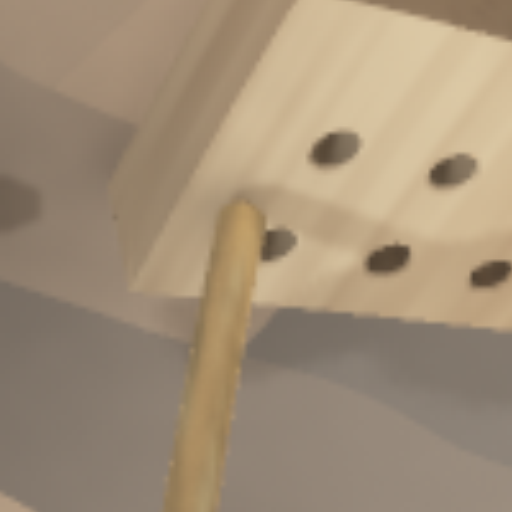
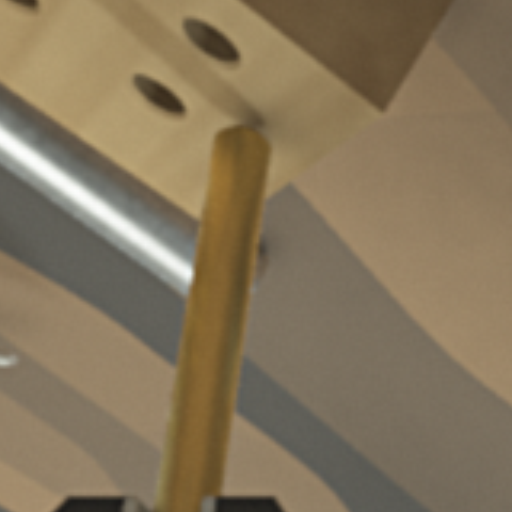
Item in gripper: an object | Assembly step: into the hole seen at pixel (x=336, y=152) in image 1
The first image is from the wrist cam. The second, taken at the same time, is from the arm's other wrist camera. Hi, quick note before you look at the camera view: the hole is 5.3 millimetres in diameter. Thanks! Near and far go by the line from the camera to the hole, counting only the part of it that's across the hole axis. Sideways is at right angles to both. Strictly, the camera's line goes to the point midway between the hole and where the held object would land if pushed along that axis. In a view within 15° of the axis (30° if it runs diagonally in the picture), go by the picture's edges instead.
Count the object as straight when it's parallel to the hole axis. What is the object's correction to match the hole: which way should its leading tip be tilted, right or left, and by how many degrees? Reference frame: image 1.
Left, 22 degrees

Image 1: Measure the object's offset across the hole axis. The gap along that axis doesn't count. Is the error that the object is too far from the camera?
Yes

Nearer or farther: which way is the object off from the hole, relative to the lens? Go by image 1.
Farther

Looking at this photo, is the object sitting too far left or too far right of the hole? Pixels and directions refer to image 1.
It's sitting too far left.
